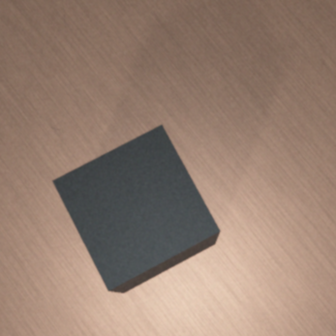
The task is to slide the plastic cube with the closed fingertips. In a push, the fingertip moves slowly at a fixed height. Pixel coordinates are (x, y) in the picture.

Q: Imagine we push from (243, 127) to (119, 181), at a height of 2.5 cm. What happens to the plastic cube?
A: It slides, and turns counterclockwise by about 45° (seen from above).

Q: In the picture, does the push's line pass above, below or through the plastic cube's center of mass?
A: Above it

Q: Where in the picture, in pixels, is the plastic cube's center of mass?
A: (141, 215)
